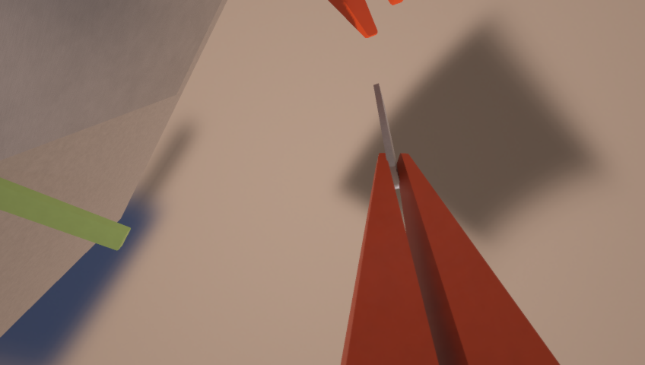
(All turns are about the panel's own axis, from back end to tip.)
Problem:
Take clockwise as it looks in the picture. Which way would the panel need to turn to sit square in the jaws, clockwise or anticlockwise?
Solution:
clockwise

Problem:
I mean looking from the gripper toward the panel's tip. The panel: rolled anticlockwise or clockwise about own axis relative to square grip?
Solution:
anticlockwise
